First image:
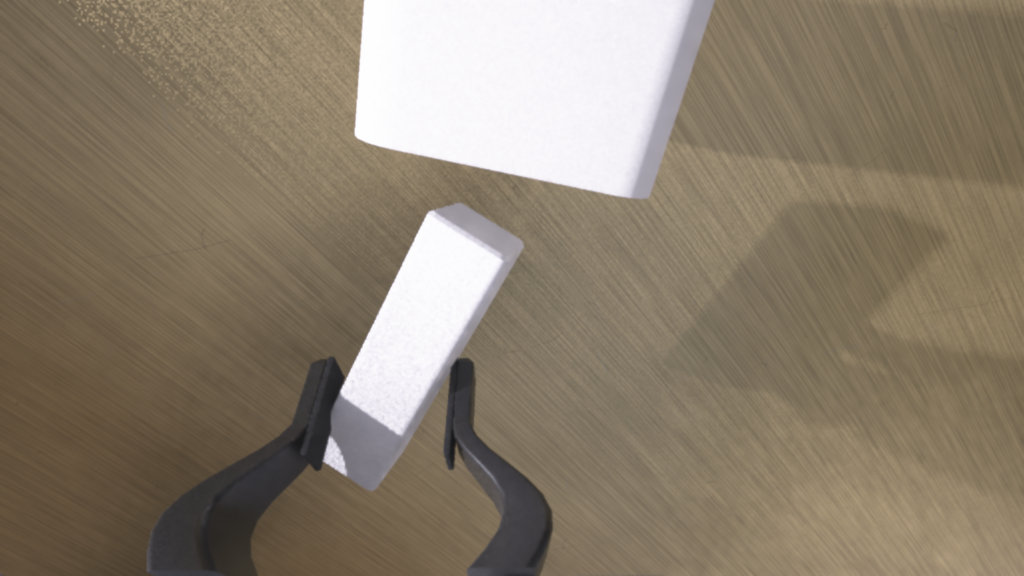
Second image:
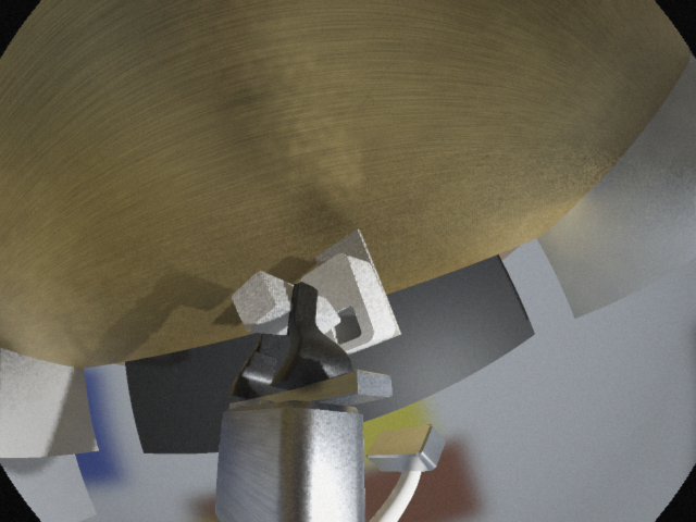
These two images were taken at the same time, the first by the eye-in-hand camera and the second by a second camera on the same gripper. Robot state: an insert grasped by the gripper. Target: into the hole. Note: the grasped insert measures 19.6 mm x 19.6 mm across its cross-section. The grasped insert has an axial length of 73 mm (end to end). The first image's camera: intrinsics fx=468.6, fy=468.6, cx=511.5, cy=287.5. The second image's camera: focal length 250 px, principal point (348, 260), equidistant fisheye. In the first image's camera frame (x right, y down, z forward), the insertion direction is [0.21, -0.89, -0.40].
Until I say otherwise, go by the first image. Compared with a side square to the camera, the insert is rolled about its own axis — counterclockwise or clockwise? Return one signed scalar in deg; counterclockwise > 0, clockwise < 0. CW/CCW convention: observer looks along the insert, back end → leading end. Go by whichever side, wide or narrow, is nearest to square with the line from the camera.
10

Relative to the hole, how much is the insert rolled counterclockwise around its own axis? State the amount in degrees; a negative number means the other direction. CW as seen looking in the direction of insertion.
17

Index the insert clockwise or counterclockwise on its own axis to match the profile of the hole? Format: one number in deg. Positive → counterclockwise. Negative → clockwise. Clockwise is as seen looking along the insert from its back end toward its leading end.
-17

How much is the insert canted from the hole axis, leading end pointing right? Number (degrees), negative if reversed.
17

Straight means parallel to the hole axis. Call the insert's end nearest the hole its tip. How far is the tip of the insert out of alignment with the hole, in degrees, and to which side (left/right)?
17 degrees, right

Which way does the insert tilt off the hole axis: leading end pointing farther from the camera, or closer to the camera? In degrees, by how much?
0°

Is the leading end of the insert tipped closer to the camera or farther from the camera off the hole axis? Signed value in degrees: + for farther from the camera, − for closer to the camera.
0

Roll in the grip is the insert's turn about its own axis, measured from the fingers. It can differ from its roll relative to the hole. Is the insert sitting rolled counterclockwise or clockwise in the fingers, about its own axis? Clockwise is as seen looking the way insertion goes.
Counterclockwise

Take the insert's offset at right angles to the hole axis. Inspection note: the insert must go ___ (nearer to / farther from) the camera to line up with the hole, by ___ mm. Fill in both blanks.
Nearer to, 7 mm

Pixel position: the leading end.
(481, 227)

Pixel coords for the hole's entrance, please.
(480, 150)

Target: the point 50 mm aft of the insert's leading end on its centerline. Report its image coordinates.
(392, 391)

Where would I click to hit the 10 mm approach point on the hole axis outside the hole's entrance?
(471, 201)

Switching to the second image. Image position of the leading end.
(322, 317)

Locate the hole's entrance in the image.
(344, 325)

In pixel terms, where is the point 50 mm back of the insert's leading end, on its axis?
(281, 308)

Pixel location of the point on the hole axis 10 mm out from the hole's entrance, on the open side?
(336, 326)

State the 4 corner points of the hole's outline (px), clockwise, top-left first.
(328, 316), (351, 304), (362, 335), (337, 345)

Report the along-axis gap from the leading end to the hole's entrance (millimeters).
17 mm

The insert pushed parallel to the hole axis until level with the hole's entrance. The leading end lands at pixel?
(337, 317)

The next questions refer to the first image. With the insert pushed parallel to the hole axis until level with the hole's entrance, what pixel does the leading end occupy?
(496, 148)

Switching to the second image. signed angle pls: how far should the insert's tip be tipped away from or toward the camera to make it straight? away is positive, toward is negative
-16°

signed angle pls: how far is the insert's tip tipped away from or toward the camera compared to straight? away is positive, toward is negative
+16°
